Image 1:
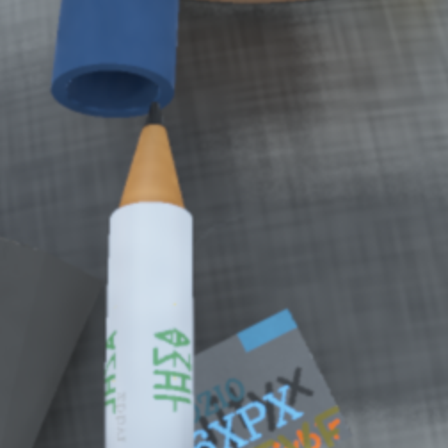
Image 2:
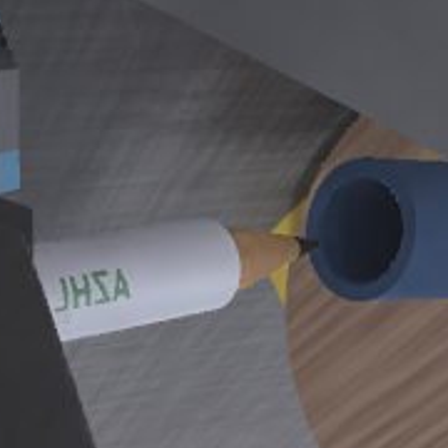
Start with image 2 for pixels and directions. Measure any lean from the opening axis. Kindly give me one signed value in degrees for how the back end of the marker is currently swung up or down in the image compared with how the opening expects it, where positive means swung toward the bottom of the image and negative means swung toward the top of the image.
+7°
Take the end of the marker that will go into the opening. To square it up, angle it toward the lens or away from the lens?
Toward the lens
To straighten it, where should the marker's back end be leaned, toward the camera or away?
It should be leaned away from the camera.
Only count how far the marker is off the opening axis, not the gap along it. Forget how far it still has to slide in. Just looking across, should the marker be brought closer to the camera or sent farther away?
closer
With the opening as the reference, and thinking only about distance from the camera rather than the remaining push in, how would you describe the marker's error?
Further from the camera than the target
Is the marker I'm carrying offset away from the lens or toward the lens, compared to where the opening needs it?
It's offset away from the lens.
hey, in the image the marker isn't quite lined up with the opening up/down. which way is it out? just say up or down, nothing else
down
